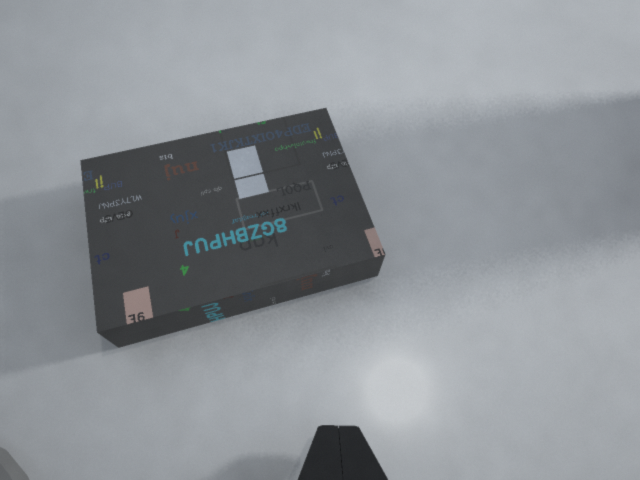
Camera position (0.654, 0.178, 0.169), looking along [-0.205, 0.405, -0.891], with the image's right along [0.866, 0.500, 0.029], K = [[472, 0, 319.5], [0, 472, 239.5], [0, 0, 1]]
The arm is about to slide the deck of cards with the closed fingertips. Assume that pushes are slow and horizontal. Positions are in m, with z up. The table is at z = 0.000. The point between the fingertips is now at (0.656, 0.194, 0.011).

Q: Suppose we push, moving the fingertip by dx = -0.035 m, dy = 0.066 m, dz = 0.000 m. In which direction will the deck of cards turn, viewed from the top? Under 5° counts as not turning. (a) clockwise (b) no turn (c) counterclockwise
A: c

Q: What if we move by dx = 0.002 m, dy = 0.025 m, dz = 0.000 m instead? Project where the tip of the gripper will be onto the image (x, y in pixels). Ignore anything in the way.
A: (379, 364)
